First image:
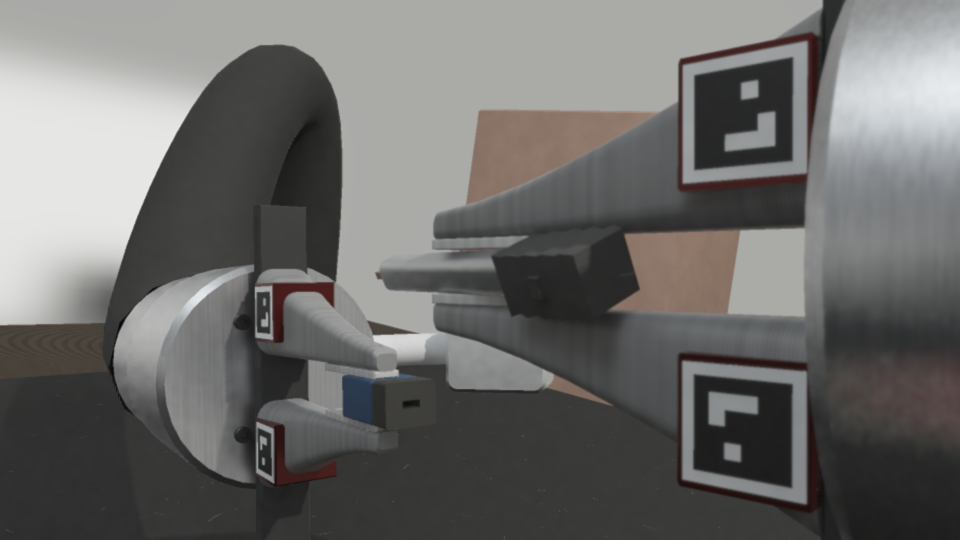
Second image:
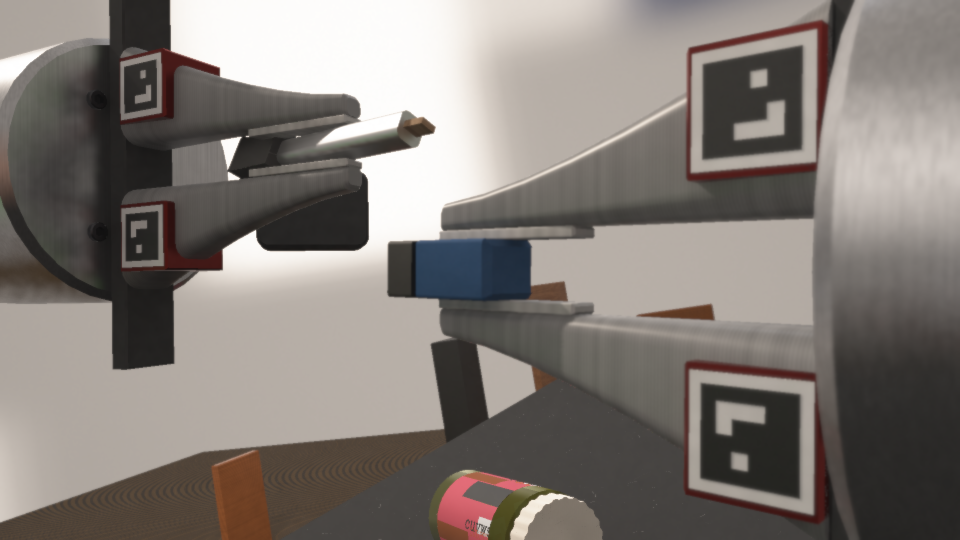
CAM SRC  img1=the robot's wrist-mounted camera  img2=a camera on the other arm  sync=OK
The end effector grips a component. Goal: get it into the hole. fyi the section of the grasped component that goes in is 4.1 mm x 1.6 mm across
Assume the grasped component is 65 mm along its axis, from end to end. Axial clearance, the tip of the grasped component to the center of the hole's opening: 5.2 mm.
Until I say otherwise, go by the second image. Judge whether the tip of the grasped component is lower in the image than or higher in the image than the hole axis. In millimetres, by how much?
higher, 27.5 mm
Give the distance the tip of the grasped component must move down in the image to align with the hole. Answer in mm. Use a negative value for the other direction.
27.5
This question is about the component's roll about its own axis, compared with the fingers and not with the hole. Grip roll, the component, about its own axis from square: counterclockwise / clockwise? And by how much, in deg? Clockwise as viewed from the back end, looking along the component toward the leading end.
counterclockwise, 23 degrees
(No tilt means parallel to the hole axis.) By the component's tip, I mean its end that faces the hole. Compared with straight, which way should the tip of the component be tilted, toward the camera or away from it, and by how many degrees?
Toward the camera, 2°
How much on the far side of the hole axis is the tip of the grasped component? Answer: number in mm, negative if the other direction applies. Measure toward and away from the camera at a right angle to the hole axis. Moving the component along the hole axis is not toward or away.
13.2
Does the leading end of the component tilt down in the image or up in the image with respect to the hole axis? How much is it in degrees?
up, 2 degrees
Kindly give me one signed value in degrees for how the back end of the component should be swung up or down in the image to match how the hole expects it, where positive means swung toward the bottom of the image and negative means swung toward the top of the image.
-2°
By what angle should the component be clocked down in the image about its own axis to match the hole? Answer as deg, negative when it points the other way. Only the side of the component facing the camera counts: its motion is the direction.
23
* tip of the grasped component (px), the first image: (383, 272)
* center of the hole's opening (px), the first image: (411, 404)
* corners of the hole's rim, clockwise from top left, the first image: (402, 401), (419, 399), (419, 407), (402, 409)
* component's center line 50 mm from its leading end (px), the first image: (538, 272)
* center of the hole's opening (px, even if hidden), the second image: (413, 269)
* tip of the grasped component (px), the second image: (429, 125)
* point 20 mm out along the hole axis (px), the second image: (346, 268)
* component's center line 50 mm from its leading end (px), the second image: (283, 157)
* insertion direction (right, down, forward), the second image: [0.75, 0.01, -0.66]
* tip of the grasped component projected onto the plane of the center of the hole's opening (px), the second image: (447, 121)
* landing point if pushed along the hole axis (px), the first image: (372, 272)
